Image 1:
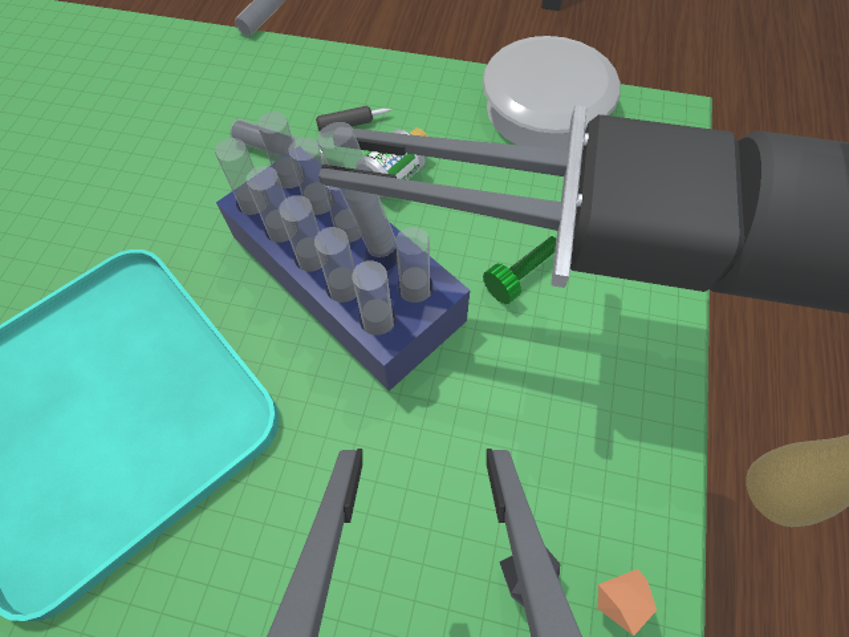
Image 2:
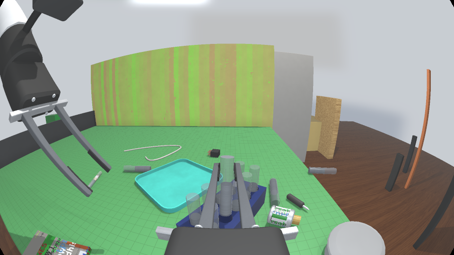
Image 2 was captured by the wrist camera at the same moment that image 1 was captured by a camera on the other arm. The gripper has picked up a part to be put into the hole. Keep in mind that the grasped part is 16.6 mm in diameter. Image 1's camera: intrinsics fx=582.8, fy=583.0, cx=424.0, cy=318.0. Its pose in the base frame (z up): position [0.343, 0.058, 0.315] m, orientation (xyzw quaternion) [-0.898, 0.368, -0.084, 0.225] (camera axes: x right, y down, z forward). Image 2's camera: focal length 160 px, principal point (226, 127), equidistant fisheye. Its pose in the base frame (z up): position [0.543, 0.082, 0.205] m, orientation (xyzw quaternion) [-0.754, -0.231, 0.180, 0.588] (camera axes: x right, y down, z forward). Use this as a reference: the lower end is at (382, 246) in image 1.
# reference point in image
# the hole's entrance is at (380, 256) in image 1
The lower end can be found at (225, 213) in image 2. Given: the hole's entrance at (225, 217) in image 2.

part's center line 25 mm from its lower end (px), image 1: (369, 216)
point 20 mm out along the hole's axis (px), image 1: (377, 235)
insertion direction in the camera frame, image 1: [0.02, 0.47, 0.88]
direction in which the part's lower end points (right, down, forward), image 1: [0.21, 0.52, 0.83]
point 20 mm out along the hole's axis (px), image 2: (225, 207)
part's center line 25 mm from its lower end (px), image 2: (225, 197)
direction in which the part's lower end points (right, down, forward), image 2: [-0.04, 1.00, 0.04]
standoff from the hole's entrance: 11 mm
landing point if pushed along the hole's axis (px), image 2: (225, 218)
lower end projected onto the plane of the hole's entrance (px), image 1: (384, 257)

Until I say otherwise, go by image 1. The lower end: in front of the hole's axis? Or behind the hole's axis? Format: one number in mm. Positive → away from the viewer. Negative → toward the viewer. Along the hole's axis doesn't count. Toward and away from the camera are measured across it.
-1

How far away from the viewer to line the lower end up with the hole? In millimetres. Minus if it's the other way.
1

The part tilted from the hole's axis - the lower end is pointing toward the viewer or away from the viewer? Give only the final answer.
toward

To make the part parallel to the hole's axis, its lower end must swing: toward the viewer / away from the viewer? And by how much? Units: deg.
6° away

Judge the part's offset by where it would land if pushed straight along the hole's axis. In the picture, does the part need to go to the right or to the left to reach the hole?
It needs to go to the left.

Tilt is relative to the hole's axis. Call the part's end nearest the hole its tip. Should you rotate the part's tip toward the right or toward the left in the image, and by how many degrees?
Toward the left, 10°

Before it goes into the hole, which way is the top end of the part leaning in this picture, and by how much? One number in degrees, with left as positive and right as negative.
10°

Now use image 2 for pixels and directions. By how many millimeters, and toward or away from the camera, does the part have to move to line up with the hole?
2 mm away from the camera.

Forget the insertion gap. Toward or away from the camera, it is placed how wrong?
Too much toward the camera
